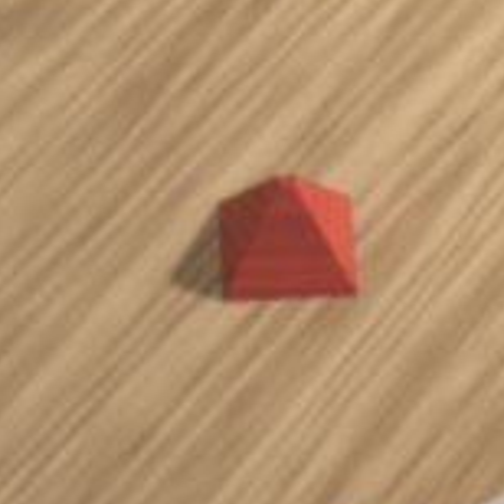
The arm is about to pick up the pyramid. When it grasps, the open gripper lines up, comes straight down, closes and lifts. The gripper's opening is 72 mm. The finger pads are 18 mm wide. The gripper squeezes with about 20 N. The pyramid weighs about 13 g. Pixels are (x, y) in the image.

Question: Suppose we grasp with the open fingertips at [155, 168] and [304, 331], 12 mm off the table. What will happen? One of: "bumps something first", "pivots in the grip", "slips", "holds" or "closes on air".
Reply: slips
